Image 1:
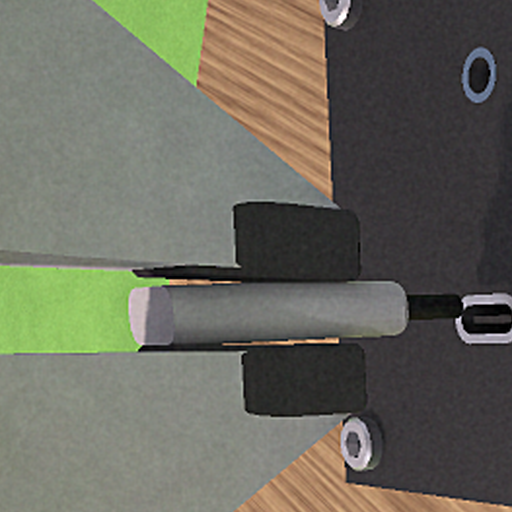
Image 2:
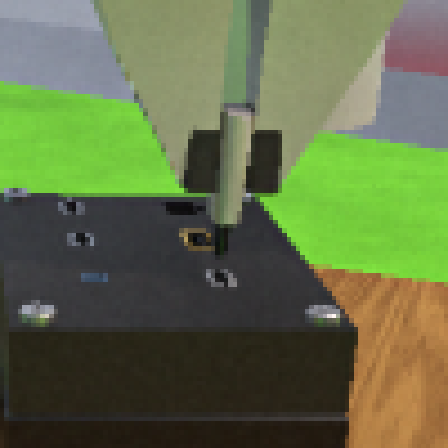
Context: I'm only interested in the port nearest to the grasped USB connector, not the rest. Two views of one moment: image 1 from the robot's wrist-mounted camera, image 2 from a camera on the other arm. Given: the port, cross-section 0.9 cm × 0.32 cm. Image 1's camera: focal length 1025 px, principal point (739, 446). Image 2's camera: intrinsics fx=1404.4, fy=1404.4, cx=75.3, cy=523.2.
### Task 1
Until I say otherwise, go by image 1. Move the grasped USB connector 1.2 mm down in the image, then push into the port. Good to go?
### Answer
No. Tilt the grasped USB connector's rear end 3 degrees up in the image and 4 degrees closer to the camera, pivoting on its tip. Then make that move, and guide it straight in.
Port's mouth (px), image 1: (487, 319)
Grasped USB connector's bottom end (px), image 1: (442, 306)
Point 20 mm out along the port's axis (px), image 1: (314, 316)
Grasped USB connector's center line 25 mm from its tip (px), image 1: (188, 315)
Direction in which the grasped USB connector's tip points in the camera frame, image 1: [0.67, -0.13, 0.73]
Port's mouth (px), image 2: (221, 278)
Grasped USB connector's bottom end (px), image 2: (217, 251)
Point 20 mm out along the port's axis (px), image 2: (229, 179)
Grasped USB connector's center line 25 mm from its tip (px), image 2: (235, 126)
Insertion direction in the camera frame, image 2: [-0.04, 0.88, 0.46]
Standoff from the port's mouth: 5.8 mm
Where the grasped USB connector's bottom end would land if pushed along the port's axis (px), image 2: (215, 278)
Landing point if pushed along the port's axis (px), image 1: (487, 308)
